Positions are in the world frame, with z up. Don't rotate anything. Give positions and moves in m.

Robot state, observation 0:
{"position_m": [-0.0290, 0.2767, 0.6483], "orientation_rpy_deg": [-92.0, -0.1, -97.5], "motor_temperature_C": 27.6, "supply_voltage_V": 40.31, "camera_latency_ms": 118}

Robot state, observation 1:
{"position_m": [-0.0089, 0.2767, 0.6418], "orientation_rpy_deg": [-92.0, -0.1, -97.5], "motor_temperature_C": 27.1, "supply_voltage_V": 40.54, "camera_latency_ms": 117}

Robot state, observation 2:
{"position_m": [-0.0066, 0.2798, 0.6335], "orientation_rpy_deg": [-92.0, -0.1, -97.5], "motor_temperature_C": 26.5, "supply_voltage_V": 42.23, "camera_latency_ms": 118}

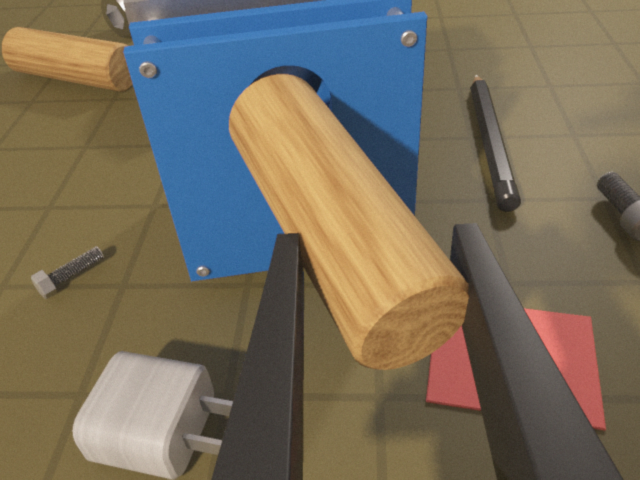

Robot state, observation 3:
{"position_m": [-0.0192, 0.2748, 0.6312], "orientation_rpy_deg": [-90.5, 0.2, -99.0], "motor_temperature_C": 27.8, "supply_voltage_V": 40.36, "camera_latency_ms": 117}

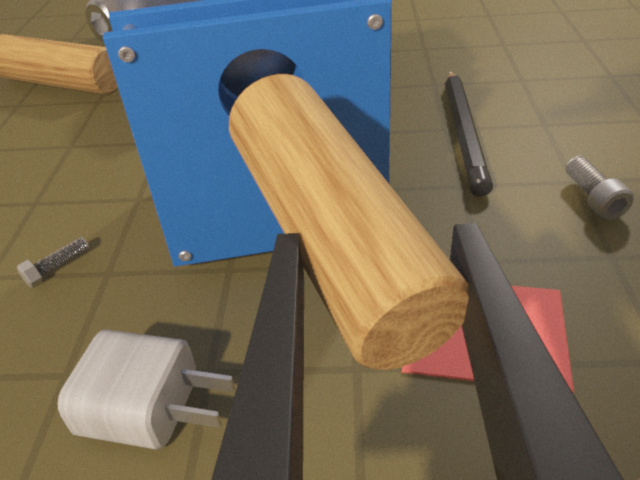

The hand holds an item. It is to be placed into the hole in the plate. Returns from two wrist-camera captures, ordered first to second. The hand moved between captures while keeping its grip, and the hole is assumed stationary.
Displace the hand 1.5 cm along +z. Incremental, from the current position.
[0.0000, 0.0000, 0.0150]
